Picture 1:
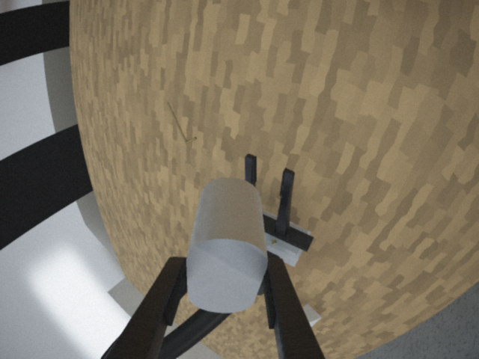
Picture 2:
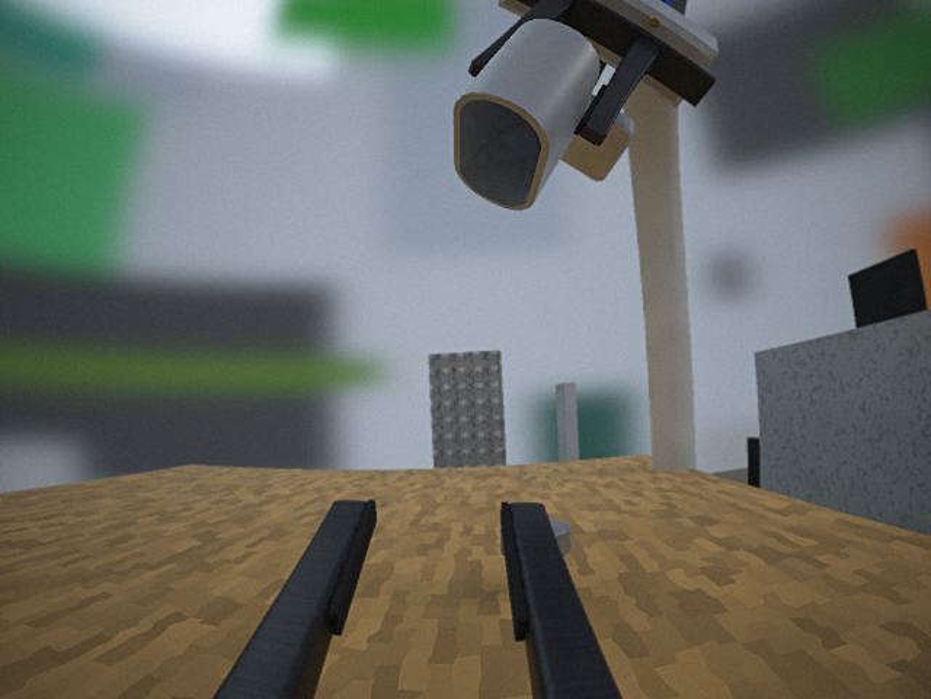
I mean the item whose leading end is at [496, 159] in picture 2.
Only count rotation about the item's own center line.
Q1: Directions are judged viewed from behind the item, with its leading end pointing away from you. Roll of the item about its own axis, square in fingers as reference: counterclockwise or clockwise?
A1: clockwise

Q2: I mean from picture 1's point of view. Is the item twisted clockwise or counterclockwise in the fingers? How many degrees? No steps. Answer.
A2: clockwise, 8°

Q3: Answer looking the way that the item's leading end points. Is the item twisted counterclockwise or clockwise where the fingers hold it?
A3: clockwise
